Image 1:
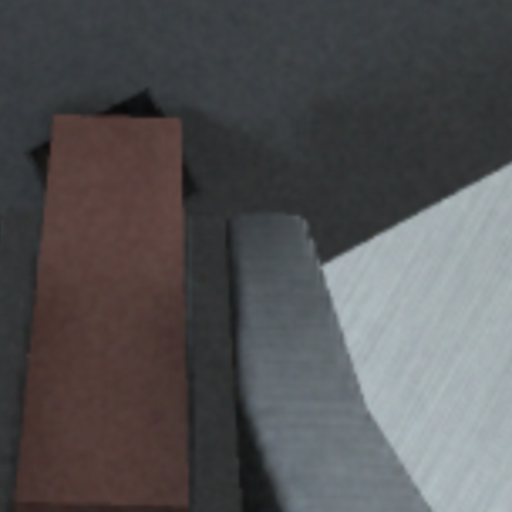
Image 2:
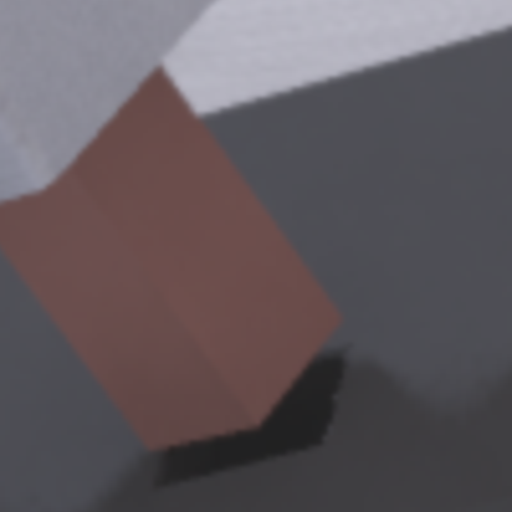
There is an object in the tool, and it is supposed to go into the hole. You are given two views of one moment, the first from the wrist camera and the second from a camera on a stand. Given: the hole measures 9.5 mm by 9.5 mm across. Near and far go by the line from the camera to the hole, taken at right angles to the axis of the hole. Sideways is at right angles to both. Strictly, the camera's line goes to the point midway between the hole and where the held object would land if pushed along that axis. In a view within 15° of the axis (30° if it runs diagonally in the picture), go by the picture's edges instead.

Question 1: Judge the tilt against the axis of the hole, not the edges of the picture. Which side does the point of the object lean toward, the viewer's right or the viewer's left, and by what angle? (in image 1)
The viewer's right, 13°
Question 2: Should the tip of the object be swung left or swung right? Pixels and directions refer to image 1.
It should be swung left.
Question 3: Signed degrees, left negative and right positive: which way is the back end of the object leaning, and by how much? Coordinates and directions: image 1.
-13°
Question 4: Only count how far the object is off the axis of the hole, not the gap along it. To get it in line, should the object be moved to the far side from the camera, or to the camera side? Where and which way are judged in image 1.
To the far side from the camera, 0.9 mm.
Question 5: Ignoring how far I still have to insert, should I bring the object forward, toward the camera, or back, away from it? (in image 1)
I should bring it back.
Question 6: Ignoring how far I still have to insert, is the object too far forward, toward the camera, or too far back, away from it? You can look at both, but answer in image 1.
It's too far forward.
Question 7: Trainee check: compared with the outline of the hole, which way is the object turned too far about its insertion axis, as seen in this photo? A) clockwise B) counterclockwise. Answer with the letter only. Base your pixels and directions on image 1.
A
